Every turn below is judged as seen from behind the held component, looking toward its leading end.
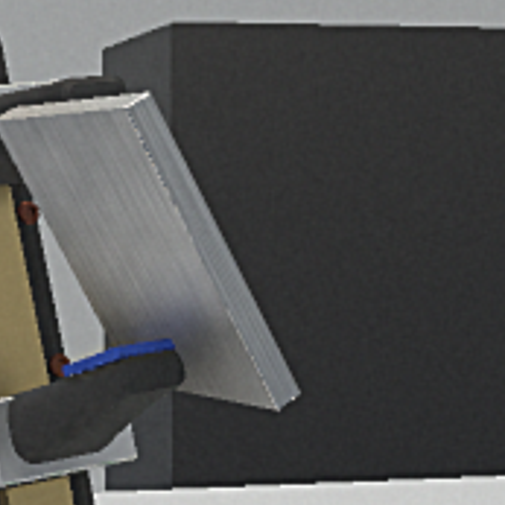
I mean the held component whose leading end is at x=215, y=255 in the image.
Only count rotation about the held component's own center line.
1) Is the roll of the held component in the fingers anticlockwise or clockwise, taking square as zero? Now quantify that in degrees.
23° clockwise
